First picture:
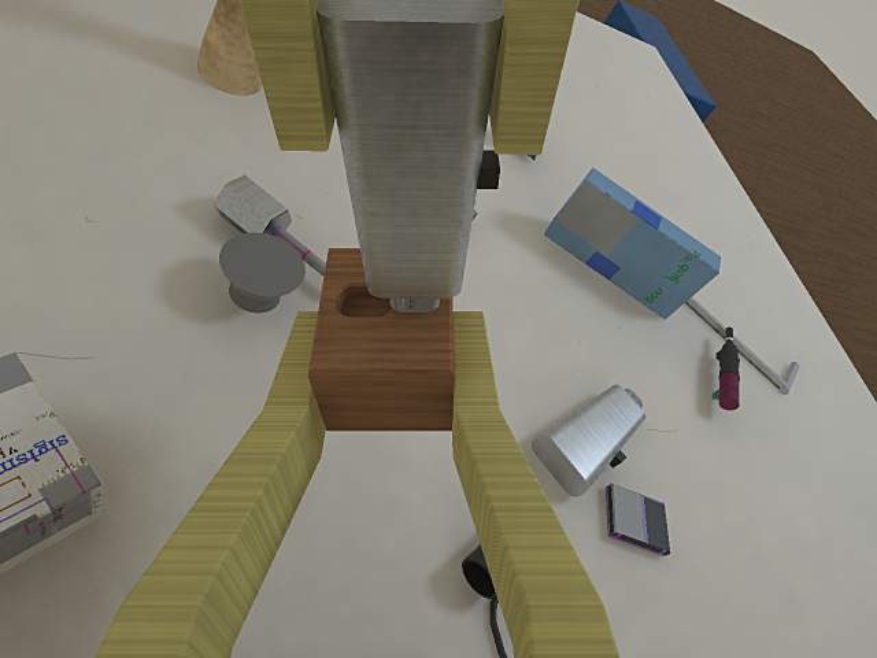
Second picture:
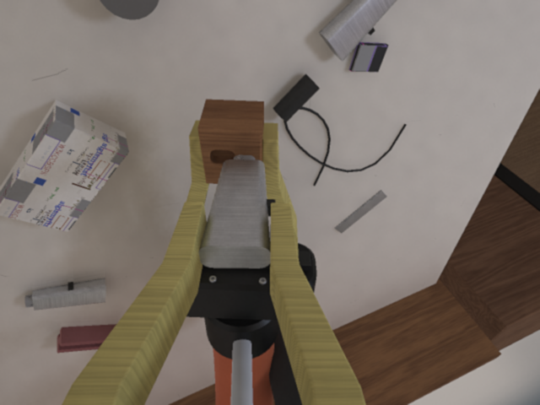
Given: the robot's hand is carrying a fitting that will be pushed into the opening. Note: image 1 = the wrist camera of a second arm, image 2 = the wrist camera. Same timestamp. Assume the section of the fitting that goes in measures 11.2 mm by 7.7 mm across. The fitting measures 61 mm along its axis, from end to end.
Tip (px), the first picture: [414, 300]
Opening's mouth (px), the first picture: [365, 299]
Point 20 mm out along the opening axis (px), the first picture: [355, 235]
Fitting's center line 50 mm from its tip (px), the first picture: [412, 81]
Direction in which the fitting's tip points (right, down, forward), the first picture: [-0.02, 0.67, 0.74]
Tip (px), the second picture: [244, 161]
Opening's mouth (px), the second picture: [222, 157]
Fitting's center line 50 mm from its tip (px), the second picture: [237, 234]
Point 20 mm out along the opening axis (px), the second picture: [217, 185]
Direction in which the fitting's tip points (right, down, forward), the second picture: [0.00, -0.67, 0.74]
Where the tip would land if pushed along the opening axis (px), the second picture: [244, 159]
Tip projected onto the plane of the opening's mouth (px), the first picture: [415, 302]
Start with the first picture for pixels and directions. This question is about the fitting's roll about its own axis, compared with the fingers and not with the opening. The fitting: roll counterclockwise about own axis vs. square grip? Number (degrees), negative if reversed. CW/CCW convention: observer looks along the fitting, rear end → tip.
0
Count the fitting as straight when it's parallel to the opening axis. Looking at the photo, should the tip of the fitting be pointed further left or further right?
It should be pointed further right.
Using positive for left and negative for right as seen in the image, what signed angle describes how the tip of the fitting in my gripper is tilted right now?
2°
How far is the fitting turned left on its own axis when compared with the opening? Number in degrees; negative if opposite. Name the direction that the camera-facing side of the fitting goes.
-1
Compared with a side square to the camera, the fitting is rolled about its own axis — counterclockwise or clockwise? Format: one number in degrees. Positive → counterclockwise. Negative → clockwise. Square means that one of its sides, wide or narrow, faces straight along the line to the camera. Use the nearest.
-2
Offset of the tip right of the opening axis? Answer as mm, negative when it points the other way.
11
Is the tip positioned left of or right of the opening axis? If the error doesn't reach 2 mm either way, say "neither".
Right
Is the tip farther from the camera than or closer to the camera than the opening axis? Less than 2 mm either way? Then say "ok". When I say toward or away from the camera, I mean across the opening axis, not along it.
Closer
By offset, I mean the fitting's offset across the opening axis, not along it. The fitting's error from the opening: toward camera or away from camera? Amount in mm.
Toward camera, 2 mm.
